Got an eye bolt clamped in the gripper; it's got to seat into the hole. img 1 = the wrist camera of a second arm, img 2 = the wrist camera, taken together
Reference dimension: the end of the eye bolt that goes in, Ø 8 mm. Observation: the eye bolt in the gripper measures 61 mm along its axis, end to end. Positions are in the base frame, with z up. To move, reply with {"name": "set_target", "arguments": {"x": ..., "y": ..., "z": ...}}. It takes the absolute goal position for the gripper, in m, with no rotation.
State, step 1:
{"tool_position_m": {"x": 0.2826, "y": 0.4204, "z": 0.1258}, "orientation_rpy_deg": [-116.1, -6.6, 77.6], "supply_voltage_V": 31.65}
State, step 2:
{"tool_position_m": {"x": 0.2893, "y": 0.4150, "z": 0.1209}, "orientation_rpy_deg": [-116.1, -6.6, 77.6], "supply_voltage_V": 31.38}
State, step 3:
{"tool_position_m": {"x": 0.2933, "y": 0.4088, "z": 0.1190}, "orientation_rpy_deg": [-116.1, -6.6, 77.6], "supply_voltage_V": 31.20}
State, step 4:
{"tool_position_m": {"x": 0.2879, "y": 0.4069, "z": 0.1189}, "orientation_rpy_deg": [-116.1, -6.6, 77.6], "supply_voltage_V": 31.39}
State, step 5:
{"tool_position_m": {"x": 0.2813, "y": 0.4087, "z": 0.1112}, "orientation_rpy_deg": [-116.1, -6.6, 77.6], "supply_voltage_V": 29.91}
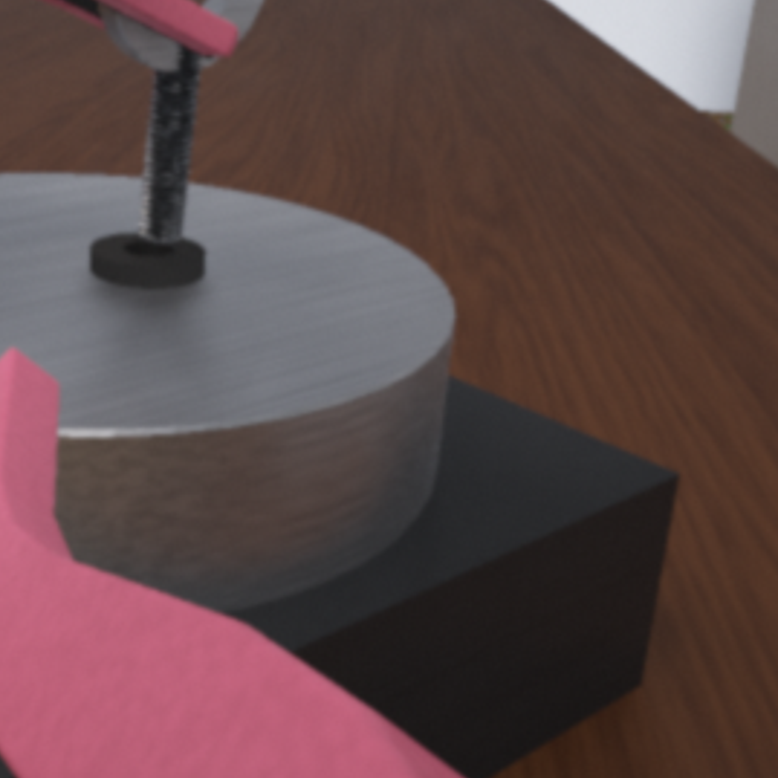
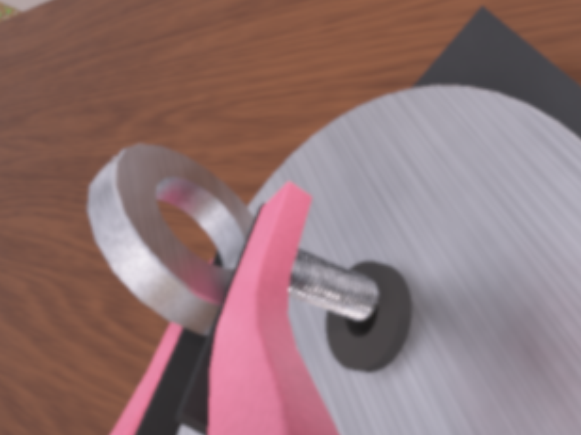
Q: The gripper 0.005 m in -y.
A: {"name": "set_target", "arguments": {"x": 0.2813, "y": 0.4037, "z": 0.1112}}
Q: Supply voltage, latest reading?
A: 29.91 V
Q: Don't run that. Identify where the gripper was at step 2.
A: {"x": 0.2893, "y": 0.4150, "z": 0.1209}
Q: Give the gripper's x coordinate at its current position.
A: 0.2813 m
